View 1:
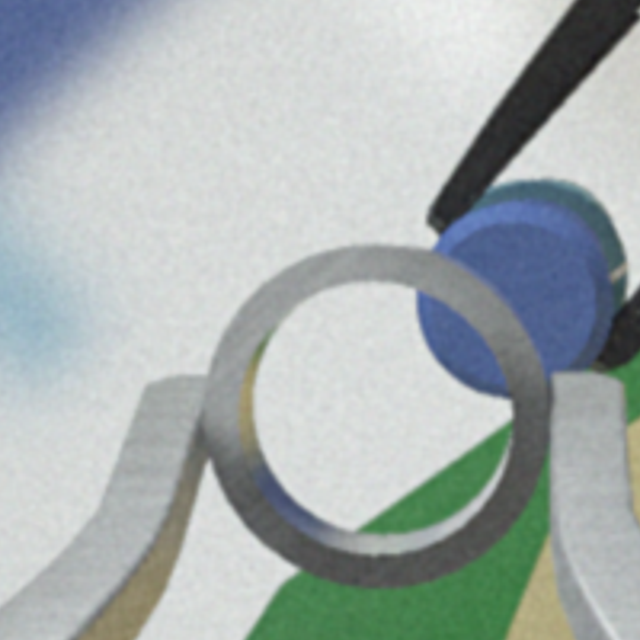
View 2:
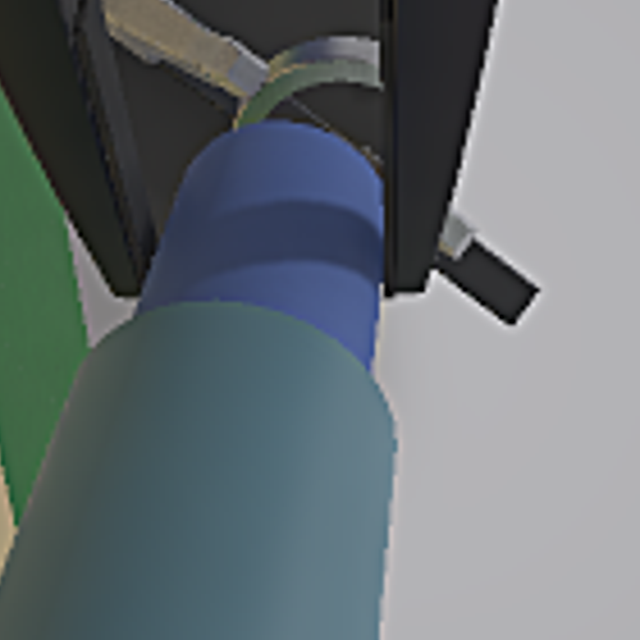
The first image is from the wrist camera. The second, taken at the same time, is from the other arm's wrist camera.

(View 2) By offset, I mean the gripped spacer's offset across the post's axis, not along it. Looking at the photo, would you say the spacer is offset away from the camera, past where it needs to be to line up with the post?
Yes

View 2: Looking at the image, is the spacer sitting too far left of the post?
No

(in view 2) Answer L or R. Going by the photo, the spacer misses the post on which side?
R

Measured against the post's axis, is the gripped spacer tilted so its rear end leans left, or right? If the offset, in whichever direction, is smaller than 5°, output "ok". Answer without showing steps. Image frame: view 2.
ok

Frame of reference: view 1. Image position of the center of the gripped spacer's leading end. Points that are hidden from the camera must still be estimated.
[381, 408]

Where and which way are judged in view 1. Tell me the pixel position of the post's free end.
[513, 304]

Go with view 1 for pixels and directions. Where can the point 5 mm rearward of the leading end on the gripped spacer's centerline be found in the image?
[374, 418]

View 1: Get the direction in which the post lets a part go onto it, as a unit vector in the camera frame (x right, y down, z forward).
[0.04, -0.22, 0.97]

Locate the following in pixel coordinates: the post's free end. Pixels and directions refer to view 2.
[285, 206]

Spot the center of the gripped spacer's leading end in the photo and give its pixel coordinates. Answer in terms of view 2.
[343, 161]

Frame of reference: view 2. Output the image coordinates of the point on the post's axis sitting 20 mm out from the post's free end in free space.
[306, 121]

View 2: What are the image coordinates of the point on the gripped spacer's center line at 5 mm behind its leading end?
[346, 141]

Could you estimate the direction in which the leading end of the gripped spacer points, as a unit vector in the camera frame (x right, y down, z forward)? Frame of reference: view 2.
[-0.05, 0.61, -0.79]

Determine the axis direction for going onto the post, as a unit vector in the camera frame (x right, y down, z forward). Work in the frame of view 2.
[-0.08, 0.58, -0.81]

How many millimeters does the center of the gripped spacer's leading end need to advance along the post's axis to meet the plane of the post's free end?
31 mm

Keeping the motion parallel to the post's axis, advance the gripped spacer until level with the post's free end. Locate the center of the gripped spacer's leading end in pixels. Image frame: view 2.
[319, 293]

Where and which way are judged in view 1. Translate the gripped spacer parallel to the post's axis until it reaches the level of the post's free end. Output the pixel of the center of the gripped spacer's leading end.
[426, 358]
